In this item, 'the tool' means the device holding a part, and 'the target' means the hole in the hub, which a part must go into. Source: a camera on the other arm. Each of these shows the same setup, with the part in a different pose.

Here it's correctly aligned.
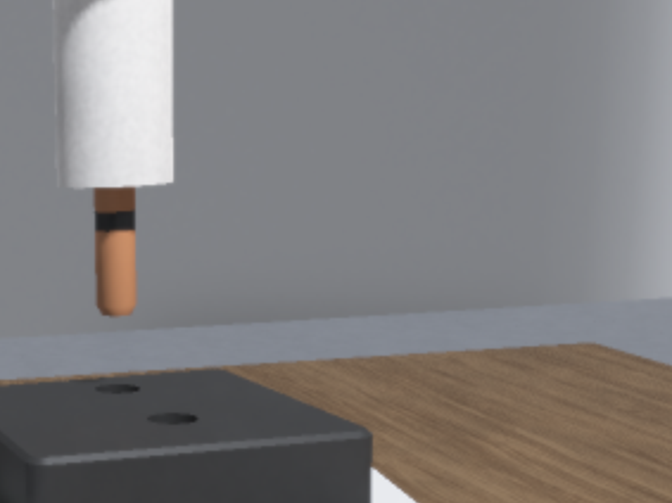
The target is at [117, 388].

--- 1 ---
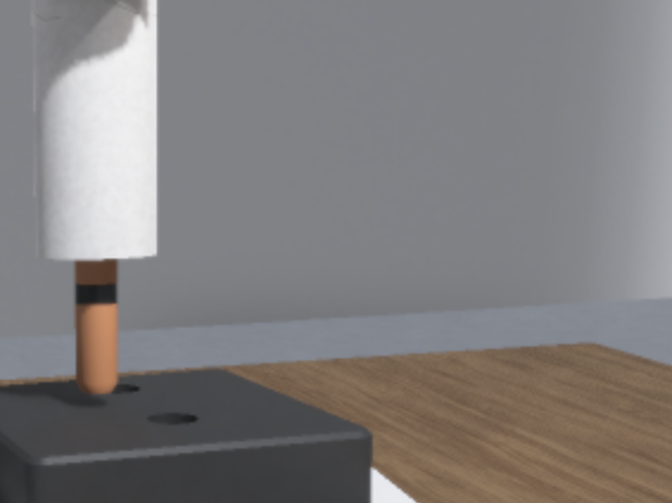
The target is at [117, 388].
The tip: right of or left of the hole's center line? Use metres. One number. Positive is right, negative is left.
-0.0022
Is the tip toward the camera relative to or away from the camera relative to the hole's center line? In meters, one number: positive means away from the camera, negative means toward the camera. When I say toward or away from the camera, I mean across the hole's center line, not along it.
-0.0091
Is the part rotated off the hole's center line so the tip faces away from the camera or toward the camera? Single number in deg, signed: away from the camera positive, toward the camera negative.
-2
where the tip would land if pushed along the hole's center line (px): [97, 406]

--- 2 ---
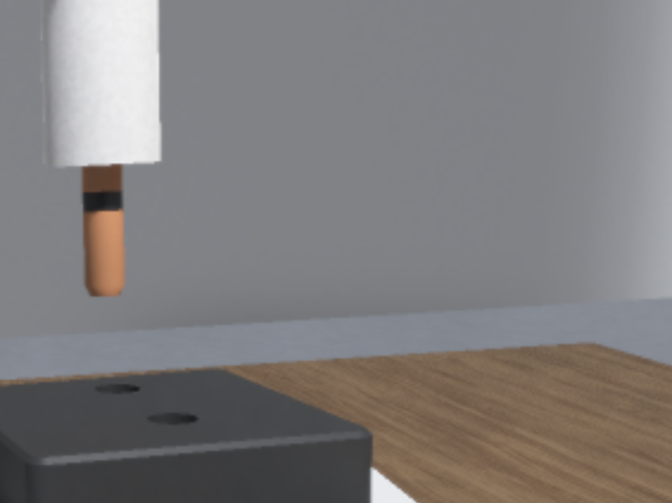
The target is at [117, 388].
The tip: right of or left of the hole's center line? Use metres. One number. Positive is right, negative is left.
-0.0012
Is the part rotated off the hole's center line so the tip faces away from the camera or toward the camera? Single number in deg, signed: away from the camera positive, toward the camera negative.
-2
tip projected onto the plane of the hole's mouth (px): [106, 389]

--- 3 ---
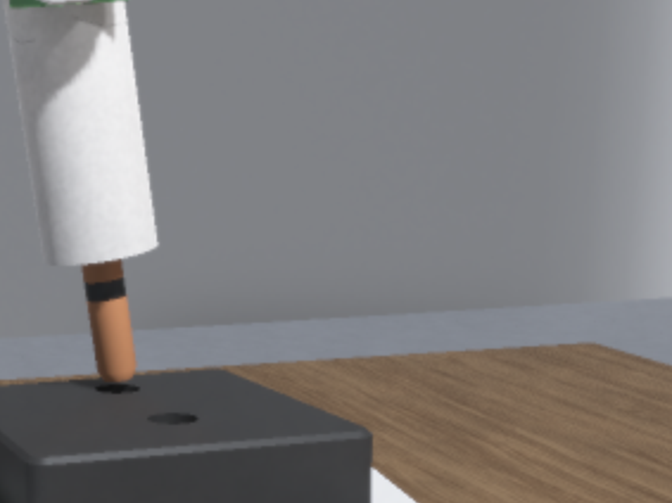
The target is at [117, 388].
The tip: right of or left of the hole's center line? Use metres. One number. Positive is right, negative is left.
0.0001
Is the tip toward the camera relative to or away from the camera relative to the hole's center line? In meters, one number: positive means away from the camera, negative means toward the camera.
0.0002
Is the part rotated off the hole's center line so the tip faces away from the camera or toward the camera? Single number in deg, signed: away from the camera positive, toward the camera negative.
3
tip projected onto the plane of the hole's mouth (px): [118, 388]

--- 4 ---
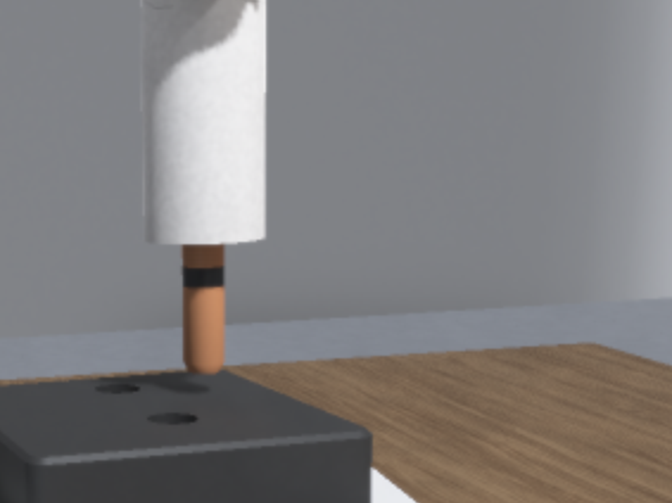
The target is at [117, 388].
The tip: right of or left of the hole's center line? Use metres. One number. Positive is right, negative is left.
0.0092
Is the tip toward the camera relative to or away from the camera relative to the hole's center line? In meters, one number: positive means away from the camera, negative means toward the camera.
-0.0026
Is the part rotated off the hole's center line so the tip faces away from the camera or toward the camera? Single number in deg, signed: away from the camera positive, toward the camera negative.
0
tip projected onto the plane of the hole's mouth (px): [203, 393]

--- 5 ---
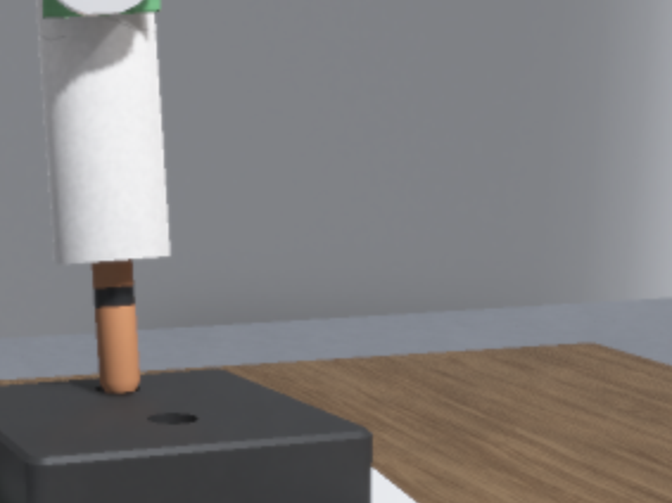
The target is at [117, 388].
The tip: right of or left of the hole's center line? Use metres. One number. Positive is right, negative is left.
0.0003
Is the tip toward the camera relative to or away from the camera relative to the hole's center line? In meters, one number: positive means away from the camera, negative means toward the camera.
-0.0028
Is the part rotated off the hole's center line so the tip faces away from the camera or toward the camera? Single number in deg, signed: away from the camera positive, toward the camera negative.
-6
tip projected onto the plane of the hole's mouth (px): [120, 393]

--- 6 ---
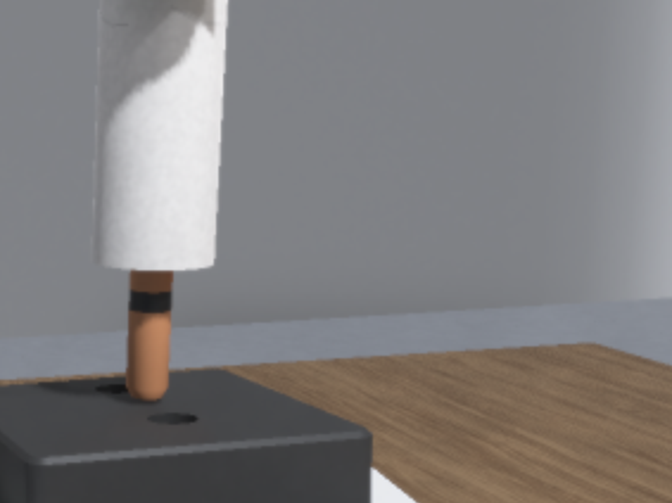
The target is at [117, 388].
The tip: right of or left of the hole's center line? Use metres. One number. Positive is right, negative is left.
0.0031
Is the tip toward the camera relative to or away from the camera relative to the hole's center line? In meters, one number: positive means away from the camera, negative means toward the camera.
-0.0073
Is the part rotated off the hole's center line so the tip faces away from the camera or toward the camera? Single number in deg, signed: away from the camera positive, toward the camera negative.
2
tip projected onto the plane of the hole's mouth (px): [146, 402]

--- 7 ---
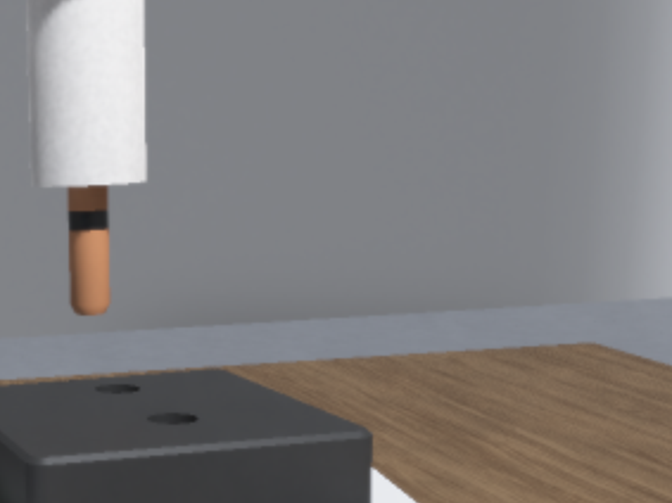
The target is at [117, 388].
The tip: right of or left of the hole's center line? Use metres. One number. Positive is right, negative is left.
-0.0028
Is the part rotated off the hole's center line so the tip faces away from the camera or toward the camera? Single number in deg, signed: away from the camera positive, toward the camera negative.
-1
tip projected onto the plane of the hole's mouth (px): [91, 389]
